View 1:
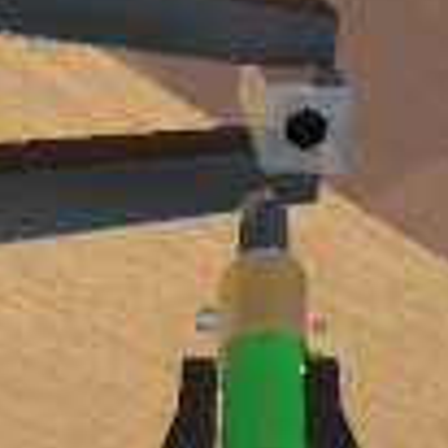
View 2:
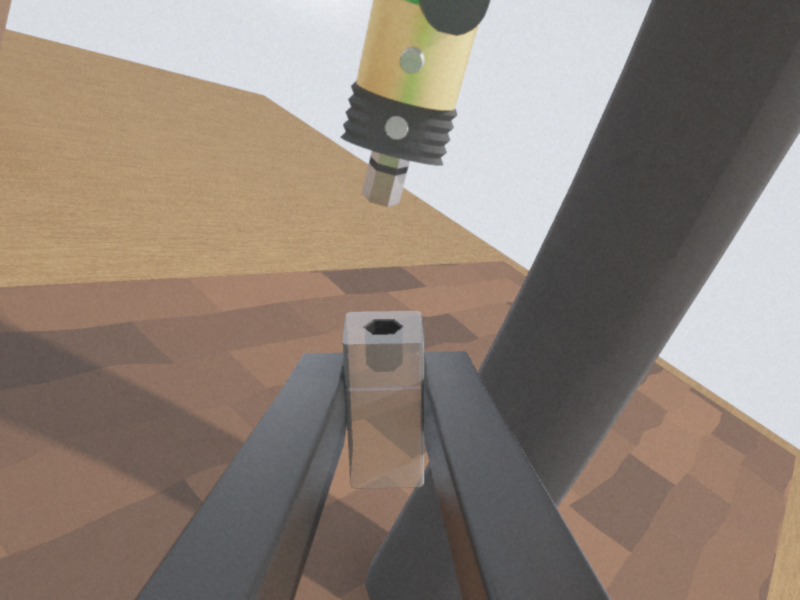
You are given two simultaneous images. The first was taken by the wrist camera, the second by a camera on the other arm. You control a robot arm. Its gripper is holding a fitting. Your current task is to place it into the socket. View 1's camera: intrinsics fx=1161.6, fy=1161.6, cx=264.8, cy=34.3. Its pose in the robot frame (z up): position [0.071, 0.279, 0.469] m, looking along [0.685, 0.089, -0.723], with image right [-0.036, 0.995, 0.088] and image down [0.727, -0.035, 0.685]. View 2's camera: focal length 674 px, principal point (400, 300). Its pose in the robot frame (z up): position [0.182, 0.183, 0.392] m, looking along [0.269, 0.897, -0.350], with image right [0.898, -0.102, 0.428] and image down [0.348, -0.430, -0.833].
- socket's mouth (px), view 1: (306, 129)
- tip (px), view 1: (261, 205)
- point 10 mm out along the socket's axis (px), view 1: (316, 152)
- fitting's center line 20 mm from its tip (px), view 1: (261, 305)
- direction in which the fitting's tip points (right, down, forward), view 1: [0.00, -0.52, 0.86]
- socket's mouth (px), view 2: (383, 326)
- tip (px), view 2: (380, 199)
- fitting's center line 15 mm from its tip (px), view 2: (401, 111)
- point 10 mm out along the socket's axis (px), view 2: (382, 280)
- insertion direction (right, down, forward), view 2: [0.01, 0.91, 0.41]
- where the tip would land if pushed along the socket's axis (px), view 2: (384, 353)
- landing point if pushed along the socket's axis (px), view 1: (240, 129)

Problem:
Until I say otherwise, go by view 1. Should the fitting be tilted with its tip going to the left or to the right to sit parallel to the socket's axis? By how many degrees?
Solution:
11° left

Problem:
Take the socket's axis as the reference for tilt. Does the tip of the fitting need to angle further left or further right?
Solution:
Further left

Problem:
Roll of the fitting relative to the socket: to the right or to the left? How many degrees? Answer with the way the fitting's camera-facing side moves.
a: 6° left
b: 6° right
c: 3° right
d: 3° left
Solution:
b

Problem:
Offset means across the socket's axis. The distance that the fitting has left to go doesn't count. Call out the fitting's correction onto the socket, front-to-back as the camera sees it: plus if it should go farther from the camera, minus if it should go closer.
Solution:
+4.1 mm

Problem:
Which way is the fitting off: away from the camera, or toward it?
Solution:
toward

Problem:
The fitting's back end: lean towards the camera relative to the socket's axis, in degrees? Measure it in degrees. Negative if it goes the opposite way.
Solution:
-11

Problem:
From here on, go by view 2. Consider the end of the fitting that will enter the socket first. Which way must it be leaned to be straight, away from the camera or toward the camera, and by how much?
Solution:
Toward the camera, 6°

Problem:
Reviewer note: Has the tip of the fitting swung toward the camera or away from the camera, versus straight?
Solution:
The tip has swung 6° away from the camera.
